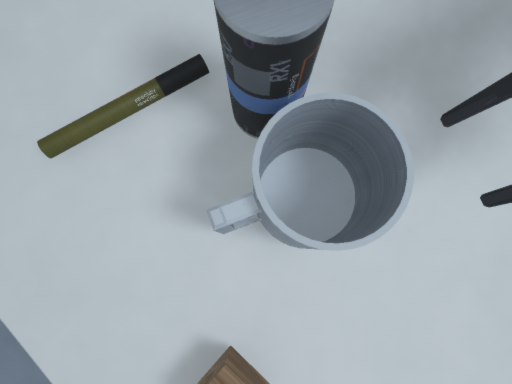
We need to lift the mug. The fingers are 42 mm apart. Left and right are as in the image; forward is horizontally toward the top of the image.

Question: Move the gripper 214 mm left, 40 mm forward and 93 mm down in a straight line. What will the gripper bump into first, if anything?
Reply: The mug
